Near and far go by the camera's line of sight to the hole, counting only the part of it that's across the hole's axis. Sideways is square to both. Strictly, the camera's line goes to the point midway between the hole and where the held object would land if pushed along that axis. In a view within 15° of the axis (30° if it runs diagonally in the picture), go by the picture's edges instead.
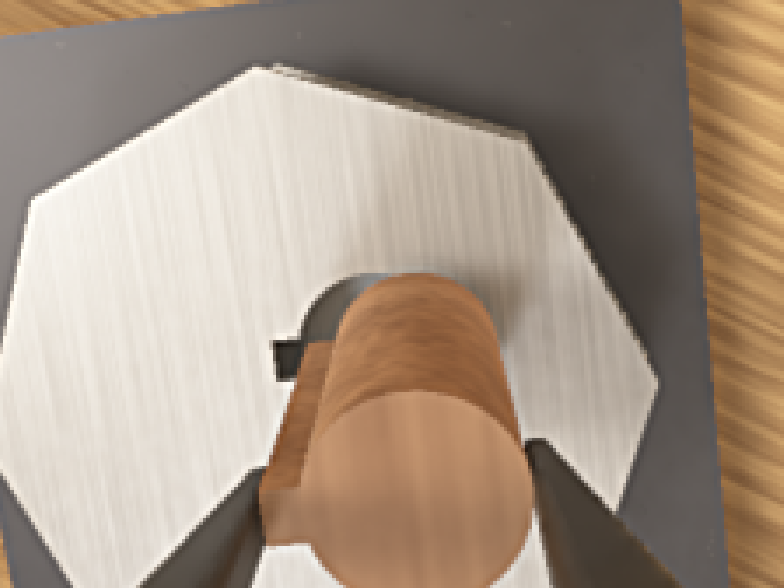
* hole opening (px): [377, 351]
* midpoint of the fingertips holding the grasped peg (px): [400, 471]
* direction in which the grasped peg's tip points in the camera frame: [0.02, -0.20, 0.98]
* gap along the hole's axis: 2.8 mm
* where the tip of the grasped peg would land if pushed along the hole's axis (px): [418, 346]
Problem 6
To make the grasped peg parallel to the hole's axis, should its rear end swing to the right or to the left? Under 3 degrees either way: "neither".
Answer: left
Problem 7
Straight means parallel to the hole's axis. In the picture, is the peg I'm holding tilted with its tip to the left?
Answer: Yes
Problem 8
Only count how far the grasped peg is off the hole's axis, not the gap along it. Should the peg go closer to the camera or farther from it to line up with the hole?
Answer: Farther
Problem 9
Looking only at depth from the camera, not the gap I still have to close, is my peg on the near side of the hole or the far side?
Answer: It's on the near side.
